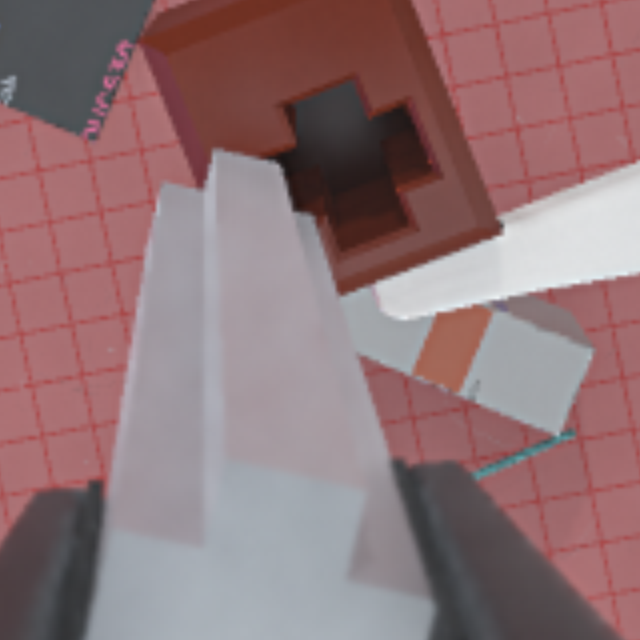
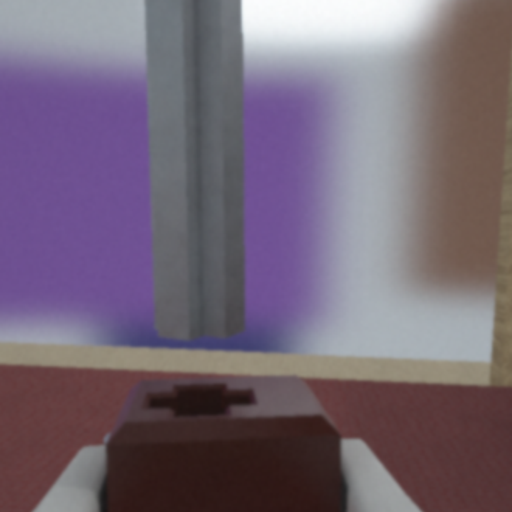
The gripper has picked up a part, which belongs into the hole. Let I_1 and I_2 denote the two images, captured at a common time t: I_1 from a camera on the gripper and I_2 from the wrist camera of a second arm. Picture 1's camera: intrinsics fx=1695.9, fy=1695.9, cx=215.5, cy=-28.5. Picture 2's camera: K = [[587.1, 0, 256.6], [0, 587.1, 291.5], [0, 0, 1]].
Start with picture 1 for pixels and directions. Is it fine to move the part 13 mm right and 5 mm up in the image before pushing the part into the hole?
No. Tilt the part's rear end 2.4° left, pivoting on its tip. Turn it 34.9° counterclockwise, as seen from its rear end. Then make that move, and push it straight in.
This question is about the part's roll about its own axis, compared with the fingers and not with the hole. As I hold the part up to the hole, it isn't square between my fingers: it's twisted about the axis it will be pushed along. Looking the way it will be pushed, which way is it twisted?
Clockwise
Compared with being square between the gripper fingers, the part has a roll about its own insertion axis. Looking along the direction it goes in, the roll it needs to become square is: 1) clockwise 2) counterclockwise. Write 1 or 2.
2
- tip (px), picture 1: (229, 231)
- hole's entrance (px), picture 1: (346, 167)
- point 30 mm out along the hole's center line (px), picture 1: (360, 229)
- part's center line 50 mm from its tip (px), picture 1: (239, 368)
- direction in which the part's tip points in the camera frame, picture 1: [-0.01, -0.05, 1.00]
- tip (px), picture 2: (199, 330)
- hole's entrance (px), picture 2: (200, 398)
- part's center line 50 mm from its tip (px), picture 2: (194, 55)
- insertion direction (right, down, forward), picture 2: [0.01, 0.99, 0.11]
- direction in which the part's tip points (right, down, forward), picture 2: [0.00, 0.99, 0.15]
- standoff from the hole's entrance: 9 mm
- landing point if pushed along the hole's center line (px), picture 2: (200, 378)
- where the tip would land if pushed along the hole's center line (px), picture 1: (232, 211)
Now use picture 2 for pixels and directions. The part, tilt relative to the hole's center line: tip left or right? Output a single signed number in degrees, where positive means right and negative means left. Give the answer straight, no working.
-0.1
